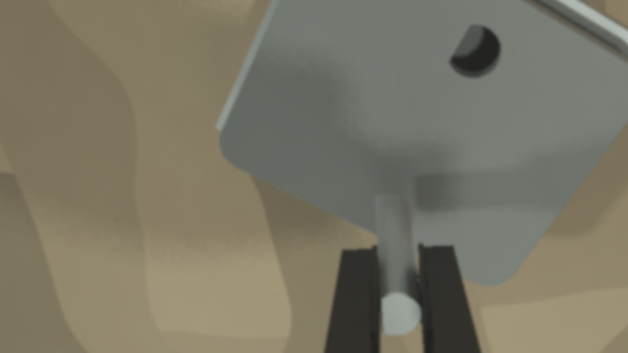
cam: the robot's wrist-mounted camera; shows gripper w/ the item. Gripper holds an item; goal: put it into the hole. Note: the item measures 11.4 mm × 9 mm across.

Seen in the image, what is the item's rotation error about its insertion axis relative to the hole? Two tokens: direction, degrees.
anticlockwise 30
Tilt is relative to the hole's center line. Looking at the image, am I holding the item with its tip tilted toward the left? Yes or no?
Yes
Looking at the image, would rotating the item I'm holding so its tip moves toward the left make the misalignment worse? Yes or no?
Yes
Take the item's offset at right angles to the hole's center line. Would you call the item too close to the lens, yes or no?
No
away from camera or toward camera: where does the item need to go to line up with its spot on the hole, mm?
toward camera, 40.0 mm
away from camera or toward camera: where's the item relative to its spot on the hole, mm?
away from camera, 40.0 mm
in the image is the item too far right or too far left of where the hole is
too far left
